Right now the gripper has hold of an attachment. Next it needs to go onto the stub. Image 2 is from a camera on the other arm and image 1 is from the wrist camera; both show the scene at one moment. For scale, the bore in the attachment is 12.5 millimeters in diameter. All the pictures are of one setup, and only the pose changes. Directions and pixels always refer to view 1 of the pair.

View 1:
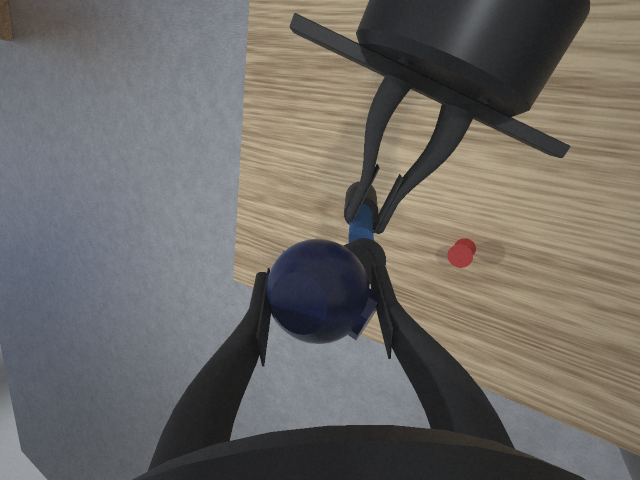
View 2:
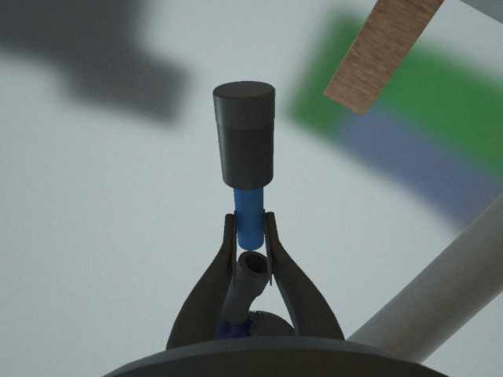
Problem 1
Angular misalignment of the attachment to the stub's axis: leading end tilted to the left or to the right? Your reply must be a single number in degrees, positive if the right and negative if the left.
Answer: 17
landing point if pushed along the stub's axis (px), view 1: (364, 242)
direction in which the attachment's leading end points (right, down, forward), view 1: [0.41, -0.15, 0.90]

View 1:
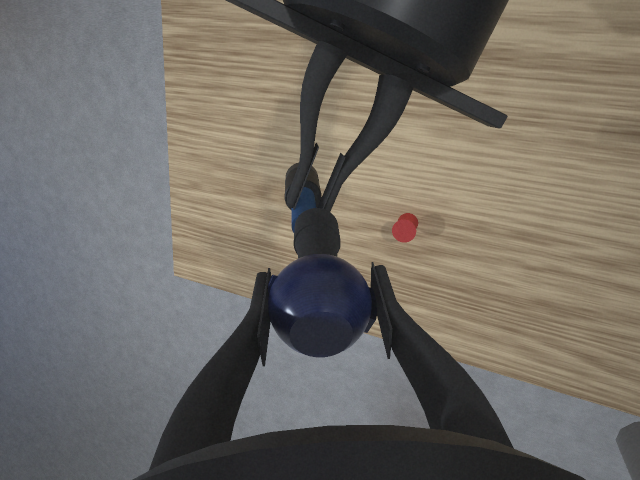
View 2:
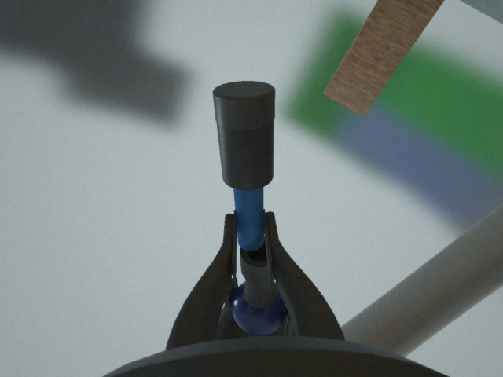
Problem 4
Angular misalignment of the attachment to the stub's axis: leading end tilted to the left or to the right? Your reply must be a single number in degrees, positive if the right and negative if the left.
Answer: 2
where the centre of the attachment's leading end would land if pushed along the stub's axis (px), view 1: (316, 224)
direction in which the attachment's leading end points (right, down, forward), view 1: [-0.03, -0.51, 0.86]

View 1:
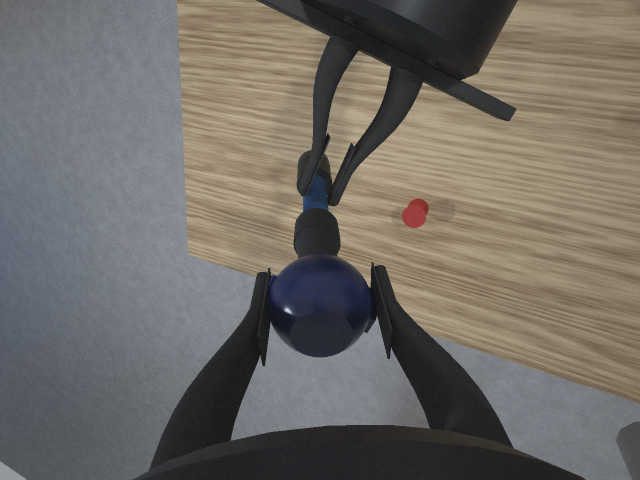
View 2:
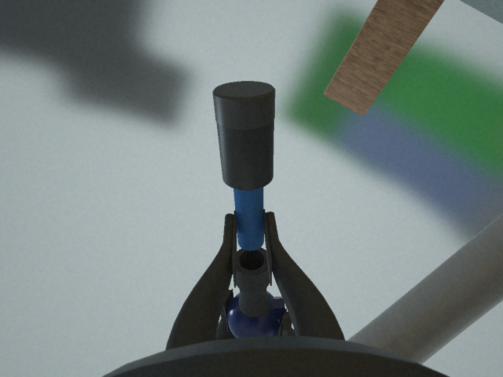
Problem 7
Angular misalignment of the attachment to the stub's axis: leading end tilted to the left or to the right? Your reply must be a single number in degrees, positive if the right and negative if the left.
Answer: 0
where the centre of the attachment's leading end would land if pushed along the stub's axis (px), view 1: (315, 213)
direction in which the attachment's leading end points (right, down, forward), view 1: [-0.03, -0.51, 0.86]

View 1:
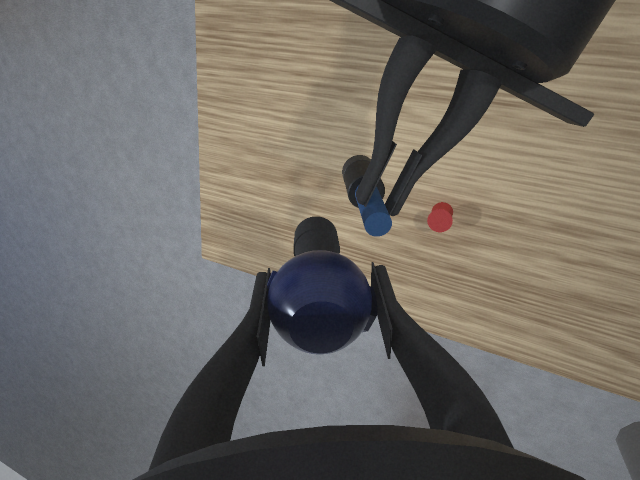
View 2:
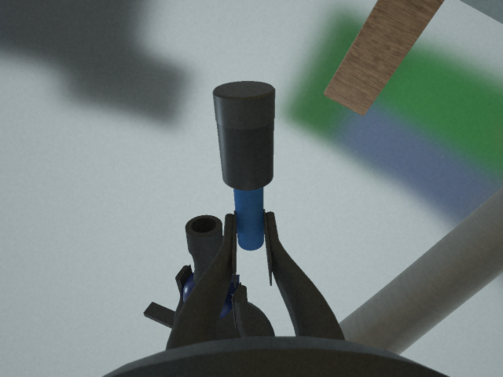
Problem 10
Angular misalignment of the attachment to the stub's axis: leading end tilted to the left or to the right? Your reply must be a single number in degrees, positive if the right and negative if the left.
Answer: -2
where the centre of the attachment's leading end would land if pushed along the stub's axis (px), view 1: (315, 234)
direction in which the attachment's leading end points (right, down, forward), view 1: [-0.04, -0.41, 0.91]

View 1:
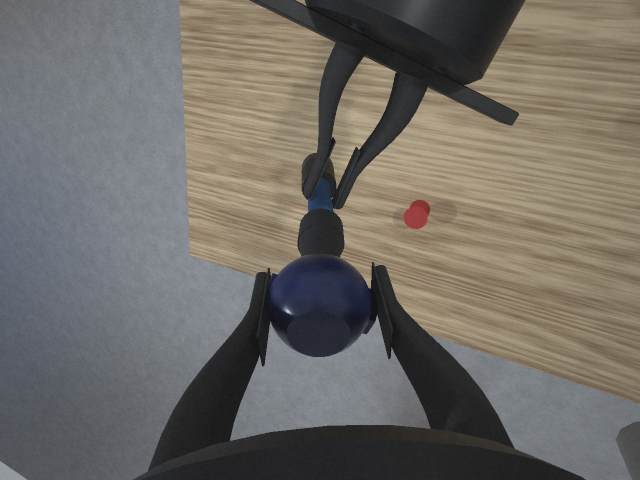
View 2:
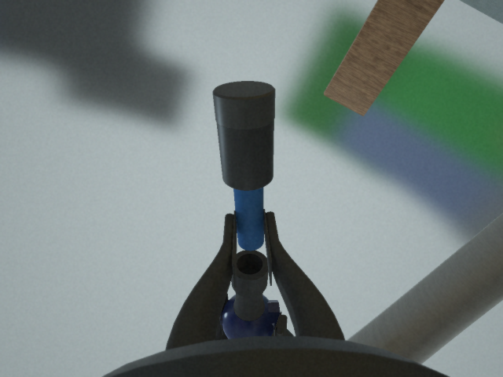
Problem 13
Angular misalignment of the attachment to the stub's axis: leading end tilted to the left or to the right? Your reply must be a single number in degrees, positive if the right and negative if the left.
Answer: 3
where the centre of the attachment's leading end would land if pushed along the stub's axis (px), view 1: (320, 213)
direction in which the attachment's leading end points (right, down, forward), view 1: [0.01, -0.51, 0.86]
